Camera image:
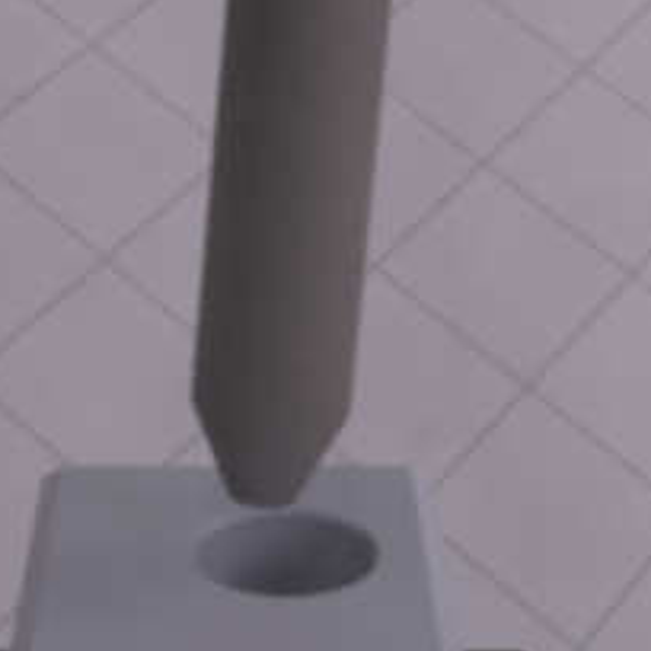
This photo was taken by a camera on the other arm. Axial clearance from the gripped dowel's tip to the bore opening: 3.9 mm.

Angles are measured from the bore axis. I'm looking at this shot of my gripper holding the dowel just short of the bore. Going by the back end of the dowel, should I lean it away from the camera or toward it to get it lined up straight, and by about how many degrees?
Toward the camera, 4.6°
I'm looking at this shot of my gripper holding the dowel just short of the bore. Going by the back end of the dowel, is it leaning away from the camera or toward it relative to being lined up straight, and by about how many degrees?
Away from the camera, 4.6°
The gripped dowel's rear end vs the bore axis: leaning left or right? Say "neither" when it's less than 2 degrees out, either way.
Right
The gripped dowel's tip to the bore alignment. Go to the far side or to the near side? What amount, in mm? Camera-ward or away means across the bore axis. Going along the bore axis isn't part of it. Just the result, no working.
Far side, 0.7 mm
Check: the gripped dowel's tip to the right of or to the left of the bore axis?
Left
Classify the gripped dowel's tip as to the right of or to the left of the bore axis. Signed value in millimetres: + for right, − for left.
-1.4
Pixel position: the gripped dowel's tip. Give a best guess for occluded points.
(261, 495)
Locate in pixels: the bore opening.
(284, 550)
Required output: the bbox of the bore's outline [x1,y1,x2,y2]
[194, 511, 375, 593]
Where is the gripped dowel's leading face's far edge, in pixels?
(261, 483)
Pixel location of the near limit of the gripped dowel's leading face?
(261, 508)
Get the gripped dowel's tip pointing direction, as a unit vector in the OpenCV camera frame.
[-0.09, 0.99, 0.15]
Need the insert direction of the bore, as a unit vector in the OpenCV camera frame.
[0.00, 0.97, 0.22]
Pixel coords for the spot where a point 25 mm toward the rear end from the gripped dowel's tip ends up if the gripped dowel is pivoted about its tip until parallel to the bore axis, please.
(263, 97)
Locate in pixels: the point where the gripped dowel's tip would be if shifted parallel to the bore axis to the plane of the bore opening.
(261, 555)
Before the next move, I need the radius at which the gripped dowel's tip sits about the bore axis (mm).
1.6 mm
